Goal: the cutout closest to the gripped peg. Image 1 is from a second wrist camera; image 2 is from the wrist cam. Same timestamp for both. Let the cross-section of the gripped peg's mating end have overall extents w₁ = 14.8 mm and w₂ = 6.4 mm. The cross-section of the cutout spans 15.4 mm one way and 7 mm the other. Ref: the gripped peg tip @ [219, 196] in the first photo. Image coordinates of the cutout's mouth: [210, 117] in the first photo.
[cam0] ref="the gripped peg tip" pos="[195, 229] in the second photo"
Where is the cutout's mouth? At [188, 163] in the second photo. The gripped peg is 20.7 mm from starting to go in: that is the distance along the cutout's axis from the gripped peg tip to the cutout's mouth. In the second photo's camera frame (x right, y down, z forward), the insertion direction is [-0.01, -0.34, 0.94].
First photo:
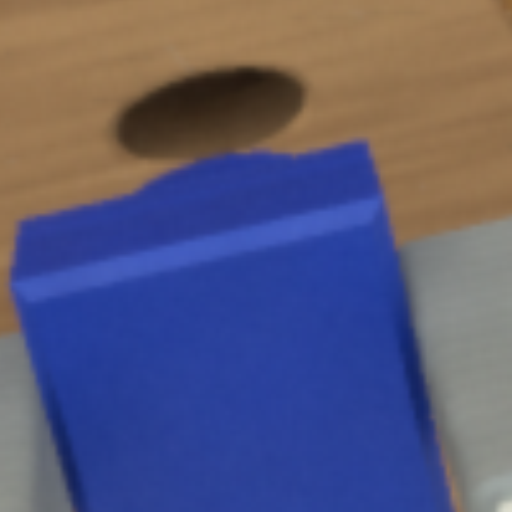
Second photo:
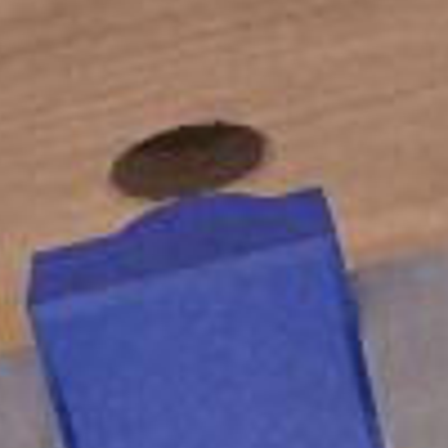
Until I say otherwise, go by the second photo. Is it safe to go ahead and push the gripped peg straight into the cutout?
Yes. It's lined up and straight, so push it straight in.
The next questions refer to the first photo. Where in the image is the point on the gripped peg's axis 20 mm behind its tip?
[227, 291]
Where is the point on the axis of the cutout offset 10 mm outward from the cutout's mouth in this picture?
[214, 153]
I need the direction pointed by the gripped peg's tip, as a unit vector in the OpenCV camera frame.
[-0.01, -0.33, 0.94]
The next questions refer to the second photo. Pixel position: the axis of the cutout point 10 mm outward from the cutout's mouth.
[191, 193]
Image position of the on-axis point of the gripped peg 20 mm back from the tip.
[205, 310]
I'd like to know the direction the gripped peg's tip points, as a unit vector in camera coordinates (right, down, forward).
[-0.02, -0.34, 0.94]
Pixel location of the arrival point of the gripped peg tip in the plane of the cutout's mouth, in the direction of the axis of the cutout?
[188, 163]
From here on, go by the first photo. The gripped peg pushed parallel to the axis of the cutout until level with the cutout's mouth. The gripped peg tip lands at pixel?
[210, 117]
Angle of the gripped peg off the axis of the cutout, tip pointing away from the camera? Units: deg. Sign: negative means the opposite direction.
0.3
